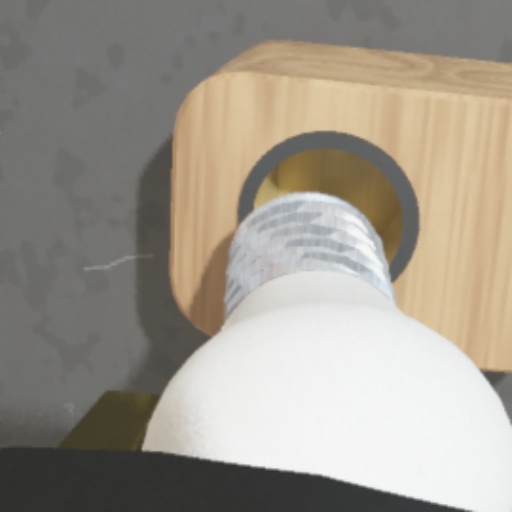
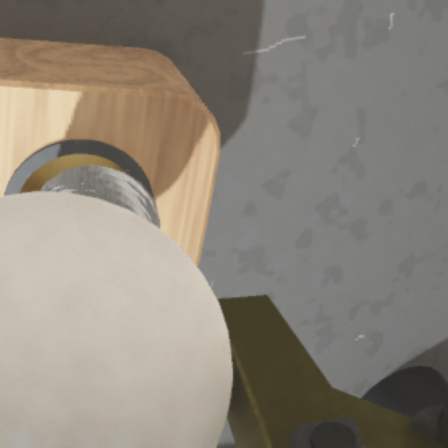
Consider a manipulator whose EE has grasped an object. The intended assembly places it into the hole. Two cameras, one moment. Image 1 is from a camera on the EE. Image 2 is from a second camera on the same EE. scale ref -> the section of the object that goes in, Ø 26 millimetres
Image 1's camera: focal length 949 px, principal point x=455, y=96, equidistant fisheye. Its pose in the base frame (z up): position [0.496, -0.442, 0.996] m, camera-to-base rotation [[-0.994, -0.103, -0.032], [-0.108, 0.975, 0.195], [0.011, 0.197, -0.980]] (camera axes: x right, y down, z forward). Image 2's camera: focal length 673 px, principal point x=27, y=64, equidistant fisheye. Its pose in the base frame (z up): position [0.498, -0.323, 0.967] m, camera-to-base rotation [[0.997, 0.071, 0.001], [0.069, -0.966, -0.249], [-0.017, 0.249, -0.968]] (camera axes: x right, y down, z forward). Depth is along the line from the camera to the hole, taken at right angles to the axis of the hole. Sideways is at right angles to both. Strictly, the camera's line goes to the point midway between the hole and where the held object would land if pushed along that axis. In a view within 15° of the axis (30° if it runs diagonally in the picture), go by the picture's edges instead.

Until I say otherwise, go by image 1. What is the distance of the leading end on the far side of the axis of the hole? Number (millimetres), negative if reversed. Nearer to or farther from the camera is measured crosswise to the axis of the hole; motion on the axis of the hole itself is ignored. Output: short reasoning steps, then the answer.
Image 1: leading end at x=305, y=258, hole at x=327, y=221
Image 2: leading end at x=94, y=226, hole at x=78, y=211
Let g be the gap along the axis, d the offset away from image 1's camera, and s the offset to the right in image 1
s ≈ -1.4 mm
In image 1 it looks 6.9 mm out along the axis: 0.35 g + 0.94 d + 0.01 s = 6.9
In image 2 it looks 3.2 mm out along the axis: 0.46 g - 0.79 d - 0.41 s = 3.2
Solving: g = 11.2 mm, d = 3.2 mm
Answer: 3.2
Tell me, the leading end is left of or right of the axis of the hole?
Left
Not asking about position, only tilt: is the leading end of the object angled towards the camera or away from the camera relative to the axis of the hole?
Towards
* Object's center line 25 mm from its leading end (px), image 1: x=314, y=345
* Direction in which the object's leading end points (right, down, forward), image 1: [-0.19, -0.34, 0.92]
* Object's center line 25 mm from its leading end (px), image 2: x=77, y=278
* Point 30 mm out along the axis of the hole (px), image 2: x=87, y=290
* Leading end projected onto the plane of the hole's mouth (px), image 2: x=90, y=200
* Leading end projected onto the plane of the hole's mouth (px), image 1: x=314, y=235
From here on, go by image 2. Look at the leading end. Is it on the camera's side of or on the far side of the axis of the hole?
Camera's side
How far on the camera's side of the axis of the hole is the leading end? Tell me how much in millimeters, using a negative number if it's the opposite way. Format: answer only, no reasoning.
2.2
